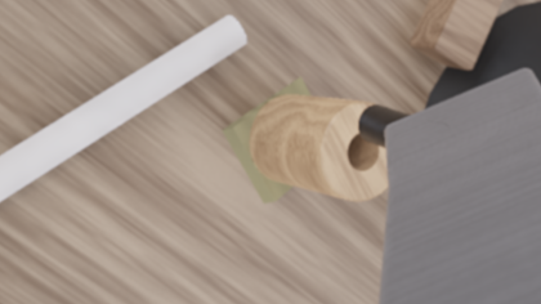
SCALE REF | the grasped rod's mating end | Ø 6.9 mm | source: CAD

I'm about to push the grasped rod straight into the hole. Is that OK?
Not yet. Swing the grasped rod's tail end 7° up in the image and 4° away from the camera, pivoting on its tip. Move the grasped rod 0.005 m down in the image and 0.005 m away from the camera. Then slide it straight in.
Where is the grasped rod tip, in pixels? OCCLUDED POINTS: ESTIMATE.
(372, 122)
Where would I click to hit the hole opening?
(363, 151)
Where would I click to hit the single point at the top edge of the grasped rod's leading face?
(375, 108)
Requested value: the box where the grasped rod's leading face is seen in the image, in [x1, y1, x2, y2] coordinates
[359, 108, 384, 137]
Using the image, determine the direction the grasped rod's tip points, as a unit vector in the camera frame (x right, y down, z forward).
[-0.51, -0.02, 0.86]
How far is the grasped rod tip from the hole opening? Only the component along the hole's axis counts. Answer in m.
0.008 m
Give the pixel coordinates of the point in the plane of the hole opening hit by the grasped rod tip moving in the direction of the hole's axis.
(348, 119)
